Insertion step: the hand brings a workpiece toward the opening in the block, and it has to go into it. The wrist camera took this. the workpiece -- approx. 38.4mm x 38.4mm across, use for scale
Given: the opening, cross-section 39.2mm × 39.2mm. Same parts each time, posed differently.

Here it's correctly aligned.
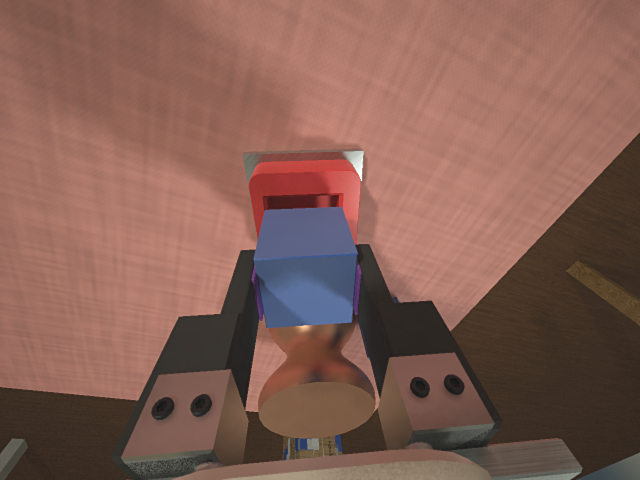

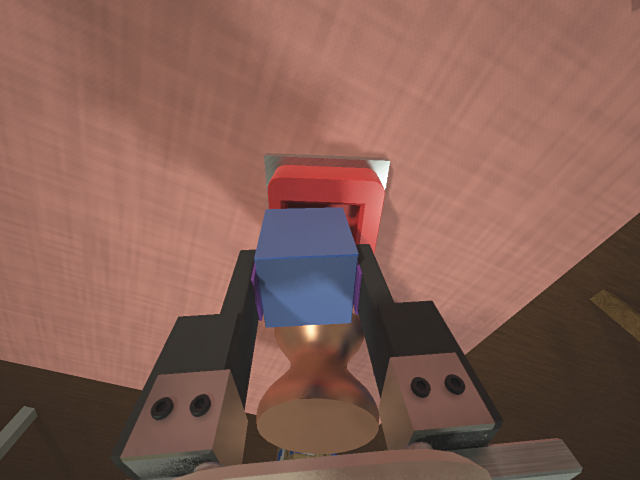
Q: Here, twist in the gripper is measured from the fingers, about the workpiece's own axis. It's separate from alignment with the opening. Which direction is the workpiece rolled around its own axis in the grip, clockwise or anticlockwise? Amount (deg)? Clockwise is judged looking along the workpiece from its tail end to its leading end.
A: 1.0° clockwise

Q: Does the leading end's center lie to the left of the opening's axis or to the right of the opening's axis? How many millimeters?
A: 9 mm left

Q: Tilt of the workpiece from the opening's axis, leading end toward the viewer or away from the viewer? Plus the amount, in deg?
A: 0.0°

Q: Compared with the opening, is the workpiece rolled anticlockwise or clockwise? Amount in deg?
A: 1.7° anticlockwise

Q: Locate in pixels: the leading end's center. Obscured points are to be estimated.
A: [305, 240]

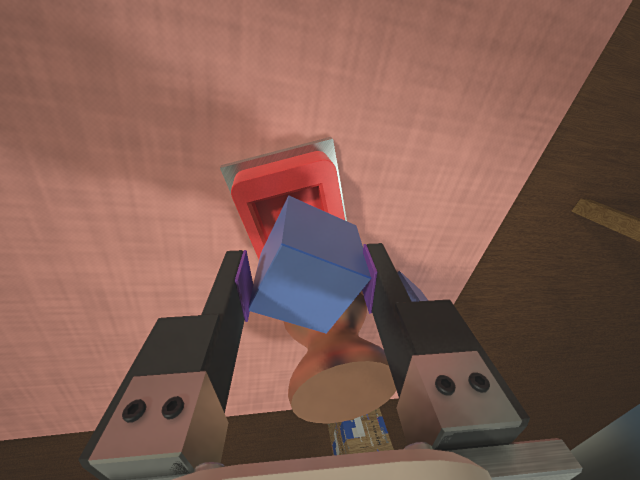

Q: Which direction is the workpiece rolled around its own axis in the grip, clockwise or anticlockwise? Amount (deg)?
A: 27.8° clockwise

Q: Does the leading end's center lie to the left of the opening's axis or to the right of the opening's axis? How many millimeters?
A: 5 mm right

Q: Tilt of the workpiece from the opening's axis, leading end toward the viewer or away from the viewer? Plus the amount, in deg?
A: 0.4° toward

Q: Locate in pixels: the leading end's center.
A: [307, 239]

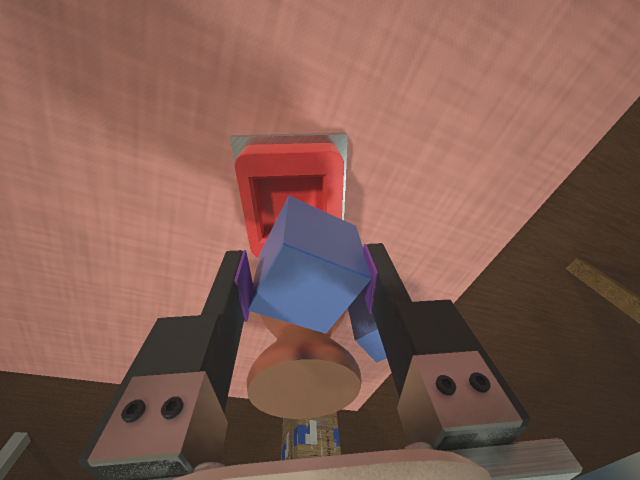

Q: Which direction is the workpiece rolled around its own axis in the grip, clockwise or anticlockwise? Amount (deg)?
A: 28.5° clockwise

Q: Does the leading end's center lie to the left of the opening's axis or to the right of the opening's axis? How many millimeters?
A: 9 mm right

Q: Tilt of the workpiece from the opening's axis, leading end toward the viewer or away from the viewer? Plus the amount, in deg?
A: 0.9° toward

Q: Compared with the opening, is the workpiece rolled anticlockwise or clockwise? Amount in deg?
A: 28.5° clockwise

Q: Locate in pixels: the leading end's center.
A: [306, 239]

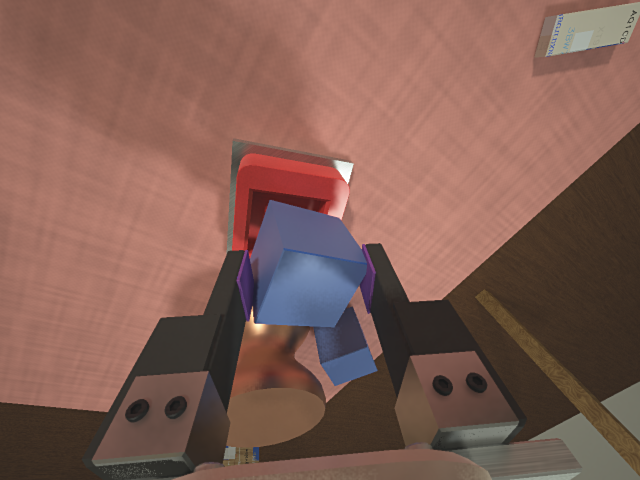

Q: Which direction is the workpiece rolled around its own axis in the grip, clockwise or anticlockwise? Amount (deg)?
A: 23.8° clockwise

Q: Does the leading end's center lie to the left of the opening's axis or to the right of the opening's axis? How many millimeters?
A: 4 mm right

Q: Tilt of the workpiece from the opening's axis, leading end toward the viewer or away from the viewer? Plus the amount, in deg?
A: 1.1° toward

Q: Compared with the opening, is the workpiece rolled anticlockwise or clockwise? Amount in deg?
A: 9.9° clockwise

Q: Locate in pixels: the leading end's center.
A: [293, 240]

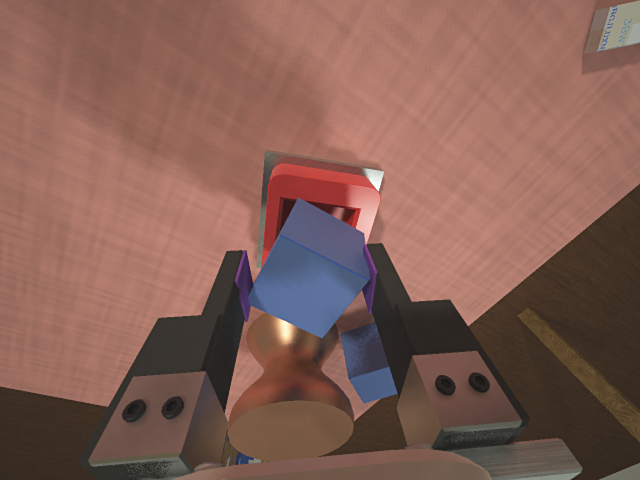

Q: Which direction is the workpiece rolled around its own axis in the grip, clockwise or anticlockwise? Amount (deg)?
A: 29.3° clockwise

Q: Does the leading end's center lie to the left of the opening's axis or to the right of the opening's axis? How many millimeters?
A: 0 mm

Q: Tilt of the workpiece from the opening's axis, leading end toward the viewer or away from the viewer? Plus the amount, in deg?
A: 3.3° away

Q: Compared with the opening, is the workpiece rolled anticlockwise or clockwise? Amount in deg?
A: 18.0° clockwise

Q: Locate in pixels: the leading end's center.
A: [314, 243]

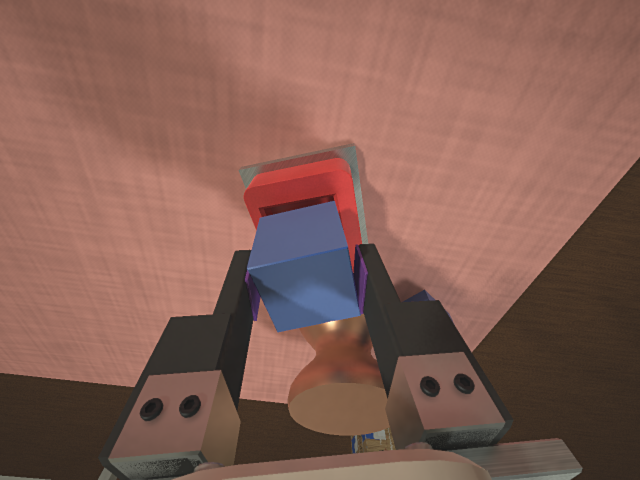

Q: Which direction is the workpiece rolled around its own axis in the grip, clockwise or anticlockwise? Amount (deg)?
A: 11.4° anticlockwise

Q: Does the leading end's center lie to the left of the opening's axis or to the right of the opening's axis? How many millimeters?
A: 0 mm

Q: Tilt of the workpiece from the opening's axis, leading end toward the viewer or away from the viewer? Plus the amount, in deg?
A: 2.3° away

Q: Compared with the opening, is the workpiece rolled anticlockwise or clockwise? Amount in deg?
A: 0.1° clockwise

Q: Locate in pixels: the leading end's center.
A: [306, 240]
